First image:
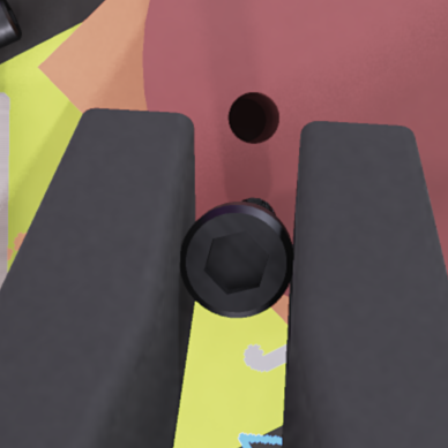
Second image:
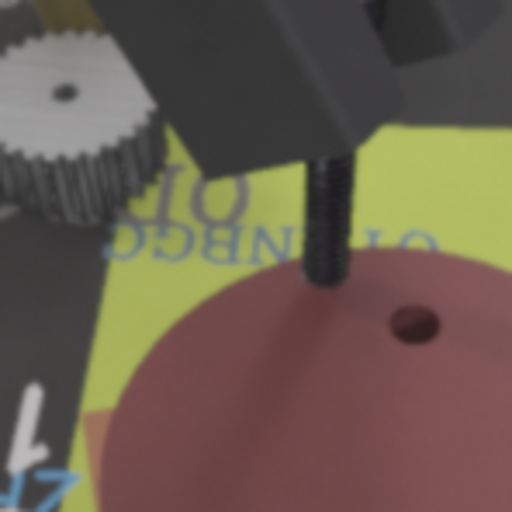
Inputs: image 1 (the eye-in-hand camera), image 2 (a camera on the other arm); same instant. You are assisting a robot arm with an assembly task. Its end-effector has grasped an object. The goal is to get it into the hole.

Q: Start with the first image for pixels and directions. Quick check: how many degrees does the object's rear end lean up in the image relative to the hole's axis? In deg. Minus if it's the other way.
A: 0.5
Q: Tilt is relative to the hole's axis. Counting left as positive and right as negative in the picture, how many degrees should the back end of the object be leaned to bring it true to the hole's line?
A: -5.0°
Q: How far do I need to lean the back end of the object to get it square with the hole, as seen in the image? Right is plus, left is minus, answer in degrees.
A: 5.0°
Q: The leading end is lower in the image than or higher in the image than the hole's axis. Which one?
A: lower
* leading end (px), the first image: (252, 222)
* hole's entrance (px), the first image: (253, 118)
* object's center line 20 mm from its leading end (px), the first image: (246, 238)
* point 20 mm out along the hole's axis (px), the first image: (264, 115)
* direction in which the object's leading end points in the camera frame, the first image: [0.02, -0.12, 0.99]
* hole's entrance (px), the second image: (415, 324)
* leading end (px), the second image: (325, 273)
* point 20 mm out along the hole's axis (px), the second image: (422, 203)
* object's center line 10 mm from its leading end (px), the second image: (328, 209)
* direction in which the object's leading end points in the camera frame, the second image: [-0.04, 0.64, 0.77]
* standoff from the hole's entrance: 1.9 mm
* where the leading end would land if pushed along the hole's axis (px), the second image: (325, 283)
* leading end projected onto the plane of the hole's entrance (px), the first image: (252, 220)
